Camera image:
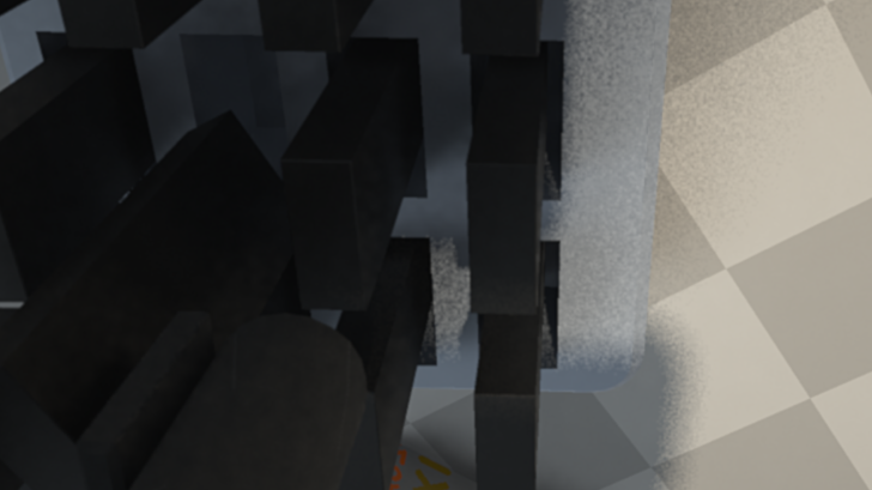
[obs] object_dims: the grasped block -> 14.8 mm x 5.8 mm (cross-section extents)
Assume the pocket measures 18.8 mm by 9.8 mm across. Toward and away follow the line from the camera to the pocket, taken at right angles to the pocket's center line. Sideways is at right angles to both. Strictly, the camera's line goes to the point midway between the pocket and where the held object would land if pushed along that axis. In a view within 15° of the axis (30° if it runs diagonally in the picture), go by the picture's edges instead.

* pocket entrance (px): [239, 118]
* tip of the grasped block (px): [250, 176]
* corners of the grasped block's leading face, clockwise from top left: [187, 131], [231, 108], [311, 219], [268, 239]
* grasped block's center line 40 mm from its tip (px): [59, 440]
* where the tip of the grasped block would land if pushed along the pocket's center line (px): [258, 164]
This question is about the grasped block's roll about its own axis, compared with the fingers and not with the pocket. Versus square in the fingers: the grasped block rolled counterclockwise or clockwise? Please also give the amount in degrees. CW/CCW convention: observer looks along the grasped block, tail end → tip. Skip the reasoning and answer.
counterclockwise, 28 degrees
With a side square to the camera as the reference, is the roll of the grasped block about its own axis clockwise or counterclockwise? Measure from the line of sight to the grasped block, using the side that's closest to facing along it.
clockwise
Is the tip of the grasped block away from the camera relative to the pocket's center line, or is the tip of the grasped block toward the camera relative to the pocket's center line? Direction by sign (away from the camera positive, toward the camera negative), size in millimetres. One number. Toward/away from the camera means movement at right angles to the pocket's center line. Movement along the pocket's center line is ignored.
3.5
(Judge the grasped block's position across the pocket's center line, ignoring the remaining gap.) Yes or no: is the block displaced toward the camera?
No
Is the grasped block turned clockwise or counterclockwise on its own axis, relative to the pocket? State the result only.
counterclockwise
